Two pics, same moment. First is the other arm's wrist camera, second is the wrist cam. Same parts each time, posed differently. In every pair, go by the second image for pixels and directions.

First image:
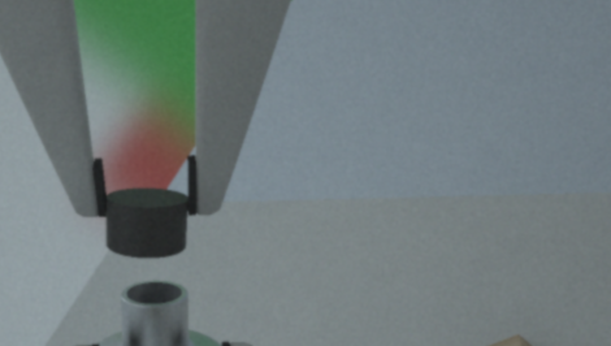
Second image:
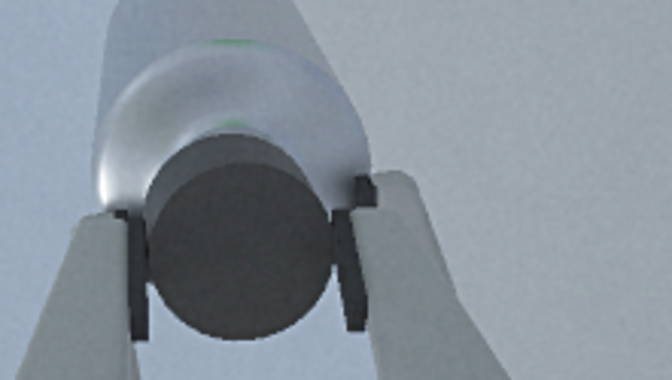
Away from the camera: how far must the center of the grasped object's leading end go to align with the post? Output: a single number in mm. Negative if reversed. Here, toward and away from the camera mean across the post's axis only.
5
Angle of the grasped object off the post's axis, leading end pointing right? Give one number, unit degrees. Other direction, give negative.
-3
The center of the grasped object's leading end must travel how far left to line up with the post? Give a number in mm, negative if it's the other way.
-1
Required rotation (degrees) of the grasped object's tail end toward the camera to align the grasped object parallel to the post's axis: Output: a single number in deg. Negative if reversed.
0

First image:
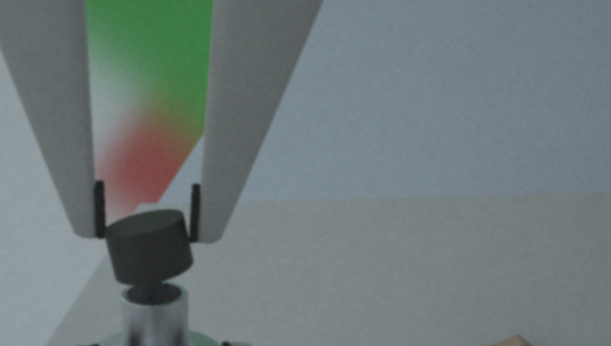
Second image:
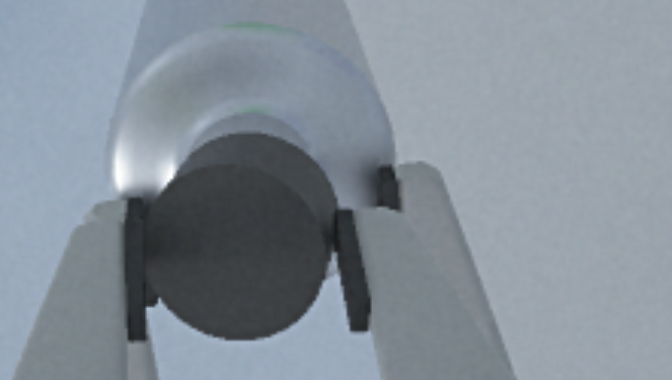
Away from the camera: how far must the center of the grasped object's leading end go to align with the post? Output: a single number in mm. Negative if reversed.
2
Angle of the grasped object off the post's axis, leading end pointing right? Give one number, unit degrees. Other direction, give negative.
11
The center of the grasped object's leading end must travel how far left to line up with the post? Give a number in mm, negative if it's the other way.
0
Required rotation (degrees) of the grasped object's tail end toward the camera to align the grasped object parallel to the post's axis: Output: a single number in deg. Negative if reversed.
-1

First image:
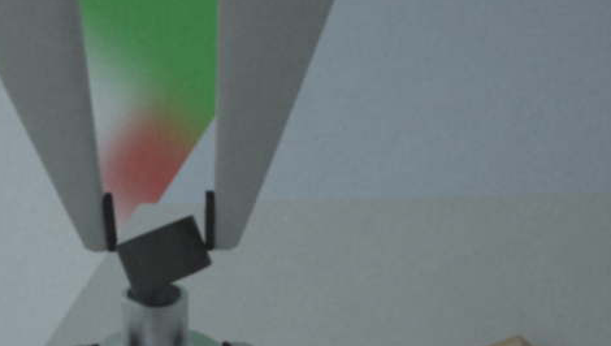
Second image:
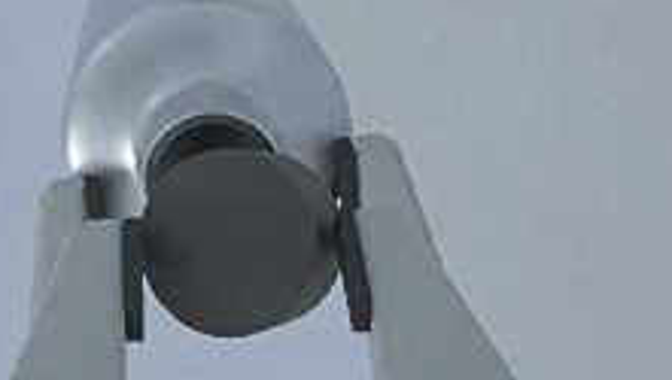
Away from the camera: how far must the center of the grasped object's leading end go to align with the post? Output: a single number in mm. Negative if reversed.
-7
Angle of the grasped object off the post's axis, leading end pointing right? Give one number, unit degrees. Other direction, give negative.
18
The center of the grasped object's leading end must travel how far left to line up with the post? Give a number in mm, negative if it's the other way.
4
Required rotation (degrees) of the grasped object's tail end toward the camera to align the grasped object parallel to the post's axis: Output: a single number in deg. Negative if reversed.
-20

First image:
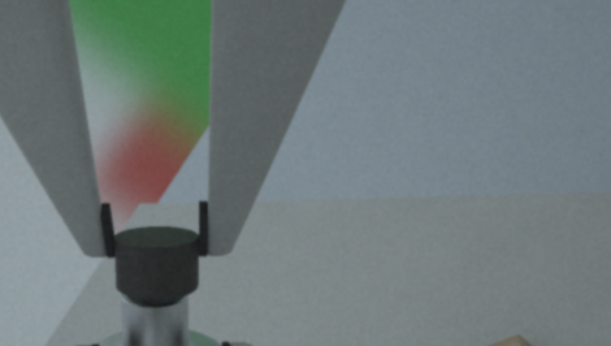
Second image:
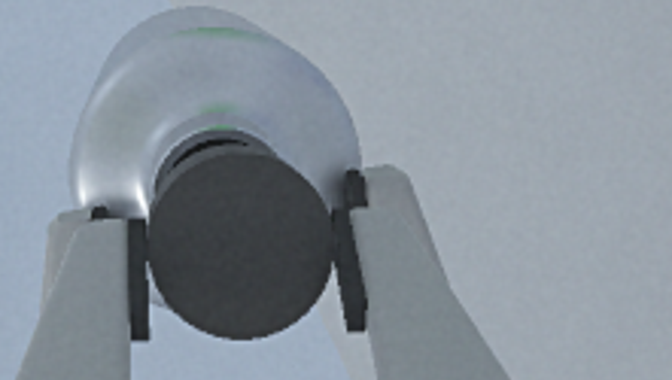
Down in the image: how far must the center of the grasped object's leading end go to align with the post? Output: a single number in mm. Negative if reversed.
-4
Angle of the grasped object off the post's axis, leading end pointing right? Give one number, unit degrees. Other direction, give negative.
0
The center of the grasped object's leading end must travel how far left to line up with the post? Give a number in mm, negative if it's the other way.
1
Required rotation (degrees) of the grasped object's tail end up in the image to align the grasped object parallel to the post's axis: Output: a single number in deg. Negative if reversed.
-3

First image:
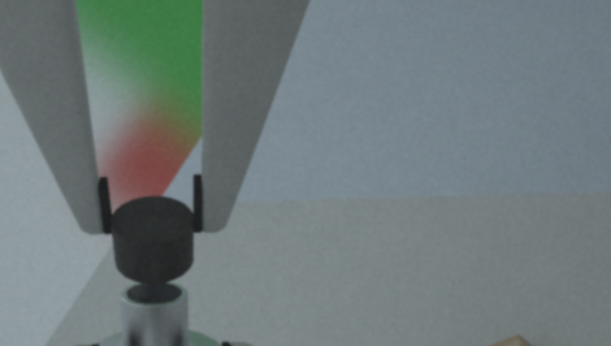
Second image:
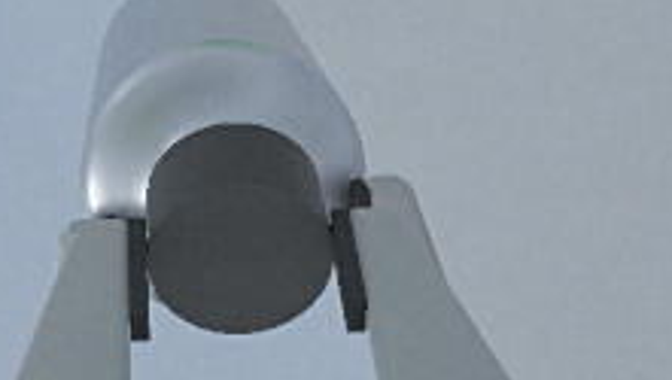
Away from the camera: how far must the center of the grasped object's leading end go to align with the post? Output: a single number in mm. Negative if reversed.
6
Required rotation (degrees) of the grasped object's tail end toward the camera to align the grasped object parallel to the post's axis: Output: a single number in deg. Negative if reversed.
18
